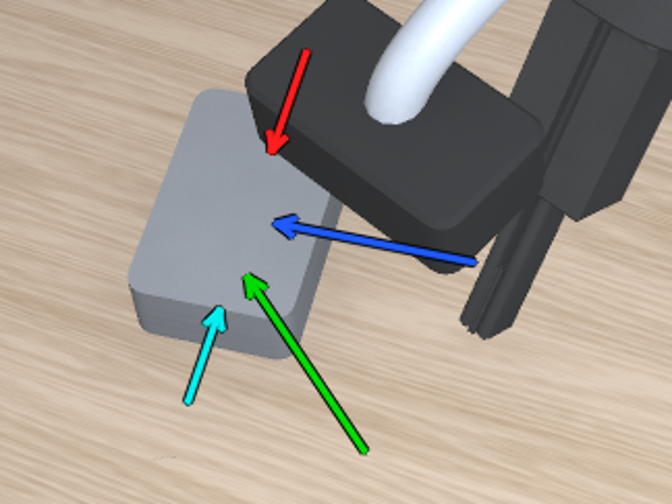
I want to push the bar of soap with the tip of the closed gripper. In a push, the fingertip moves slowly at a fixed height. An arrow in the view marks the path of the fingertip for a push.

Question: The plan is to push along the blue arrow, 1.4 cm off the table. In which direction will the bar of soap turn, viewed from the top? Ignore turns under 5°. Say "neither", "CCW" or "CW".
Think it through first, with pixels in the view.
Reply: The push goes from (473, 262) to (277, 223).
In the view, it goes mostly left.
The center of mass is at (245, 220).
The push's line passes through the center of mass.
Pushing left, through the center of mass, slides it with almost no turn.
Answer: neither
